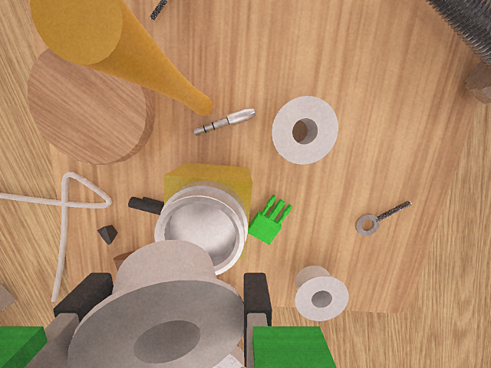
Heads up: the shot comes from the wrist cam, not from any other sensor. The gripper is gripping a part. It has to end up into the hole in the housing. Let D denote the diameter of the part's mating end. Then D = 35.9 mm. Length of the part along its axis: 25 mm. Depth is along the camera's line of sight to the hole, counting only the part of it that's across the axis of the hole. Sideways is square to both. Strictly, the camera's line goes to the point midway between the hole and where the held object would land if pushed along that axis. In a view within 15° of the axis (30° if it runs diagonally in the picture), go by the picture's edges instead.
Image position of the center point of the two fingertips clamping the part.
[180, 298]
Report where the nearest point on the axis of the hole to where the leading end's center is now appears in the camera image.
[185, 277]
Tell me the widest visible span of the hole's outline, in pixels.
73 px
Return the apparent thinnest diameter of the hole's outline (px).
65 px
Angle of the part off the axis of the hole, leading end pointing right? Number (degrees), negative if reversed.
-20.0
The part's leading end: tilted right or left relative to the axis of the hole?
left
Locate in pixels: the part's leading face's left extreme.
[117, 273]
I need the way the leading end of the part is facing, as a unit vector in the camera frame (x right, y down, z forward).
[-0.30, -0.41, 0.86]
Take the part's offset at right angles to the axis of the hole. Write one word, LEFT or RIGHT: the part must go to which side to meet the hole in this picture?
RIGHT
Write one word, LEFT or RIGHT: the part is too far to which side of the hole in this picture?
LEFT
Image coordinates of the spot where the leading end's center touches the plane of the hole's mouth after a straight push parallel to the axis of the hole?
[186, 238]
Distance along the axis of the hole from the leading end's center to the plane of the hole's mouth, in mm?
31.1 mm
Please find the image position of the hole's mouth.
[199, 239]
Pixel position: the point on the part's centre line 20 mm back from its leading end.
[168, 327]
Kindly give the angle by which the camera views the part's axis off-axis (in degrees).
46.0°
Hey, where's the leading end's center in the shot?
[167, 277]
